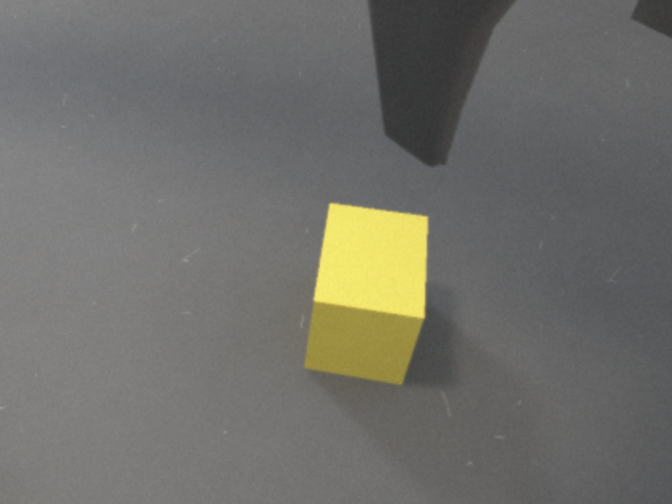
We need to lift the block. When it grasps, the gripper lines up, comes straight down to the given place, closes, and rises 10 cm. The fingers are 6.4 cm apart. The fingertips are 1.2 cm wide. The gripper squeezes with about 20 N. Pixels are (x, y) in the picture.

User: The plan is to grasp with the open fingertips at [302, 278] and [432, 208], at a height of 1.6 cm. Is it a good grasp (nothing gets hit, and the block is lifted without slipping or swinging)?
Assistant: No
